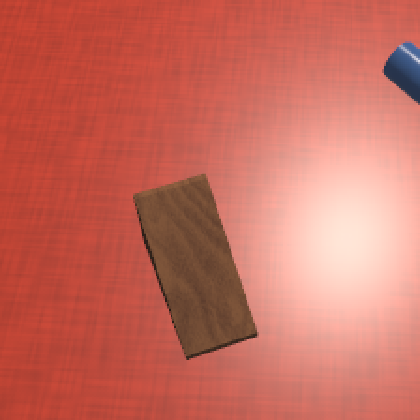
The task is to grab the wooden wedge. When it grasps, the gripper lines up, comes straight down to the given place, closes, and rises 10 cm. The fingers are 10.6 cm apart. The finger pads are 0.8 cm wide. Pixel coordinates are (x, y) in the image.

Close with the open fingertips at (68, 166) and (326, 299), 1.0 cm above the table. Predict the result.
It slips out as the fingers close.
